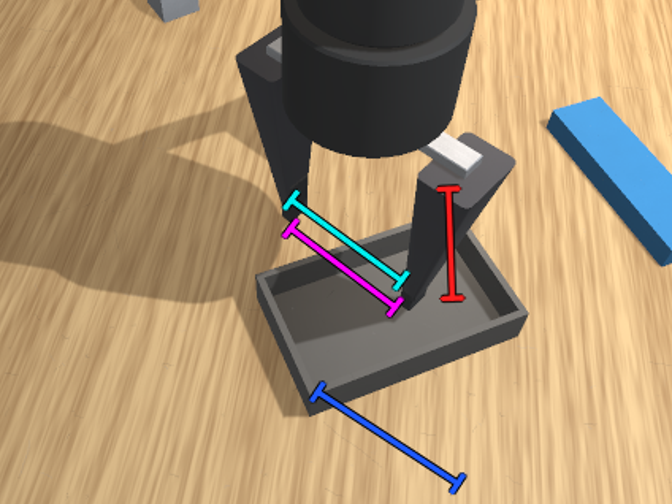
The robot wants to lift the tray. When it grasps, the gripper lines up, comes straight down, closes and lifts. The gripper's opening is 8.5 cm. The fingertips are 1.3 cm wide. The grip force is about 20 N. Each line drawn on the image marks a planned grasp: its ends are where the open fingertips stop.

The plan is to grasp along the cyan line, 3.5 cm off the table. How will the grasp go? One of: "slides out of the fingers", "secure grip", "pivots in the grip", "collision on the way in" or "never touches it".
never touches it
